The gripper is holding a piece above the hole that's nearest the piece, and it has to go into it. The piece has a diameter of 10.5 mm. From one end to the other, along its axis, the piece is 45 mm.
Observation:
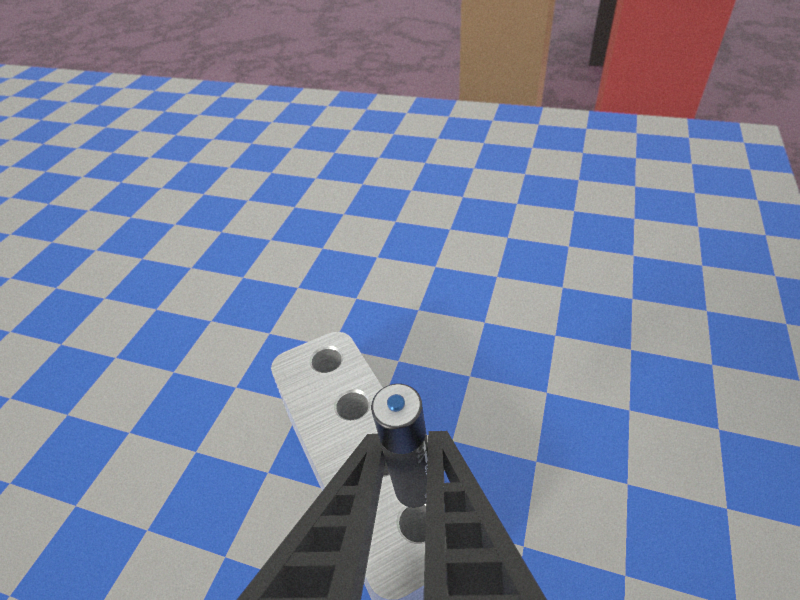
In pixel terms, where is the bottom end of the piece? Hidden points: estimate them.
[414, 488]
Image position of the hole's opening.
[418, 521]
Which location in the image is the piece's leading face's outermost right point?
[433, 486]
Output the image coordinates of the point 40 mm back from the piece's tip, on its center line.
[398, 414]
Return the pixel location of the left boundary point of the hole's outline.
[399, 523]
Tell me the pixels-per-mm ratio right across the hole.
3.3
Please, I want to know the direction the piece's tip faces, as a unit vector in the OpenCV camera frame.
[0.11, 0.65, 0.75]
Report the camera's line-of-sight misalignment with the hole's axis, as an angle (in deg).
22°
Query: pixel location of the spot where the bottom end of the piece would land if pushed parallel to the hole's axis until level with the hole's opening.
[417, 527]
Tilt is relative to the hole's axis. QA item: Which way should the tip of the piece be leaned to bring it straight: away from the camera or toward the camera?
The tip should be leaned 3° toward the camera.
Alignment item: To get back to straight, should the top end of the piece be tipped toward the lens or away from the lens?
The top end should be tipped 3° away from the lens.
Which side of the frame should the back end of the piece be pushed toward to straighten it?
Right
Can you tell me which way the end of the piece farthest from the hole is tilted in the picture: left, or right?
Left
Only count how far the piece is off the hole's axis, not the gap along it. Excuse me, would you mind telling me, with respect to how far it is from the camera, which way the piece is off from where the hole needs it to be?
Too near the camera
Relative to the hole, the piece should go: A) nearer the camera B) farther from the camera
B
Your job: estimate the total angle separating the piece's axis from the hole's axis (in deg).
5°
